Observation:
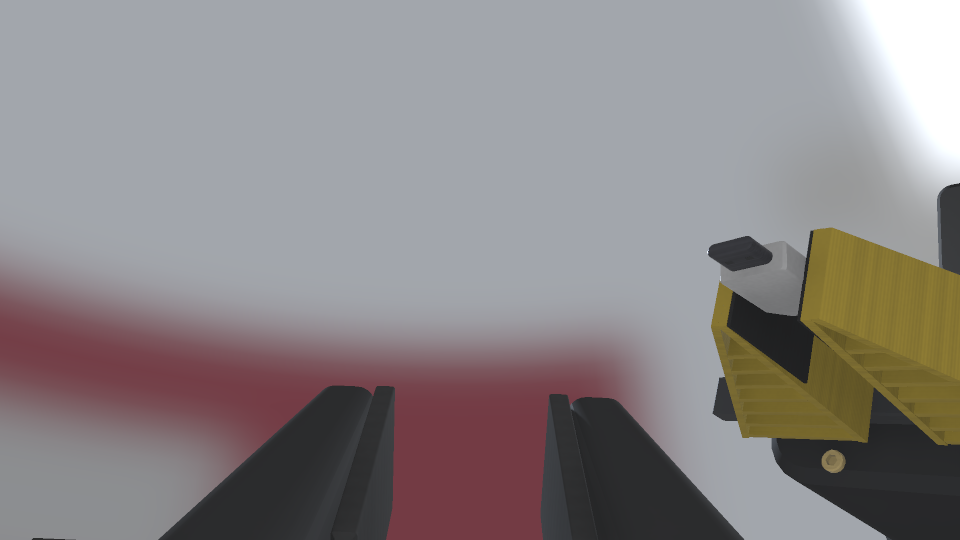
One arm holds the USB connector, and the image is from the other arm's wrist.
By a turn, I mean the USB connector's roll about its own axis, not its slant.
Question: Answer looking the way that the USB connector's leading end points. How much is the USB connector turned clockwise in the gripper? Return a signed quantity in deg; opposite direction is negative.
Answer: +6

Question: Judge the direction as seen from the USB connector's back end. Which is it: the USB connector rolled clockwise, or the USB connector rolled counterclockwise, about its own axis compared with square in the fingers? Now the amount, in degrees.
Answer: clockwise, 6 degrees
